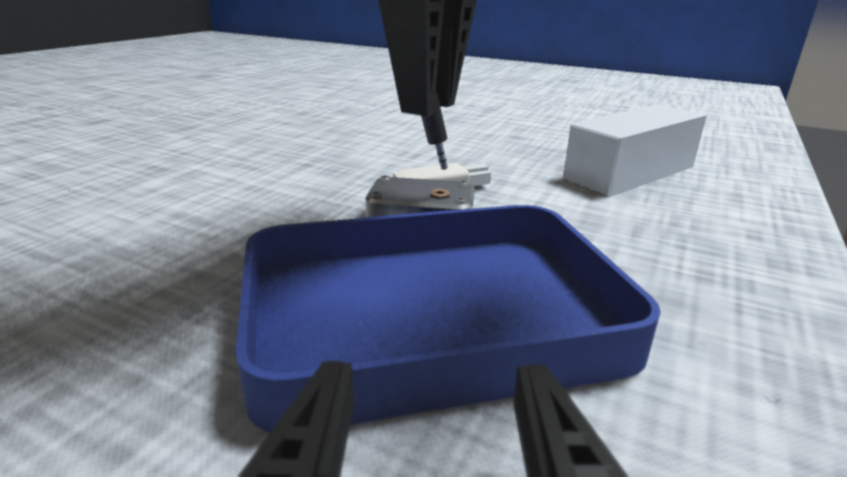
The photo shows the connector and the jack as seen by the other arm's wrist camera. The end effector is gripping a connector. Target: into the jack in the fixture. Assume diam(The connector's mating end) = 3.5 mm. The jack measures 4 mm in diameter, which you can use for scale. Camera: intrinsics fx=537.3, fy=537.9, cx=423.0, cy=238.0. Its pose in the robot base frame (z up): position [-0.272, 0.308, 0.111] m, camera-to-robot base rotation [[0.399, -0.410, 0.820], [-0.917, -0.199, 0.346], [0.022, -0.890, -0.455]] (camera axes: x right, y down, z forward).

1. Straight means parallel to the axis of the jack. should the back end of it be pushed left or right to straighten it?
right
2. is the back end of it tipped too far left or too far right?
left
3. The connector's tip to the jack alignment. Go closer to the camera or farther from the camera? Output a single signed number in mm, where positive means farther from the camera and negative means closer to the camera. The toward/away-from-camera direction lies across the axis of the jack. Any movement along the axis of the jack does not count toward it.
0.7
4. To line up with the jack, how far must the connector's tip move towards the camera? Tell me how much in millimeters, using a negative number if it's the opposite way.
-0.7
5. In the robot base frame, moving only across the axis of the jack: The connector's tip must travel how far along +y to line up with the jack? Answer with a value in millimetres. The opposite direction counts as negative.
1.8
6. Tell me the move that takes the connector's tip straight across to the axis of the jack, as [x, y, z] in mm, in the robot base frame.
[0.1, 1.8, 0.0]
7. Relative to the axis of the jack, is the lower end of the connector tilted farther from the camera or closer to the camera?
Farther
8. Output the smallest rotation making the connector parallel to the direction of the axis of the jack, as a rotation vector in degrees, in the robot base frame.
[12, 10, 0]
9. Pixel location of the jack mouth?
[440, 192]
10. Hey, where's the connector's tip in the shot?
[444, 169]
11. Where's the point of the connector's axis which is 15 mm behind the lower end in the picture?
[437, 138]
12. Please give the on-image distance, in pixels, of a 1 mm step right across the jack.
2.2
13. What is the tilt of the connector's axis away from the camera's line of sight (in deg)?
66
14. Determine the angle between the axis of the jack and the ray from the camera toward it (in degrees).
68
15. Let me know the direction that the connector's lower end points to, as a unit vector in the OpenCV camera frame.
[0.24, 0.83, 0.51]
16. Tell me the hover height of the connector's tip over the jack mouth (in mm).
11.6
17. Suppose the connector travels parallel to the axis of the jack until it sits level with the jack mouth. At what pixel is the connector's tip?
[443, 193]
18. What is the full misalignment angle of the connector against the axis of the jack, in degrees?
16
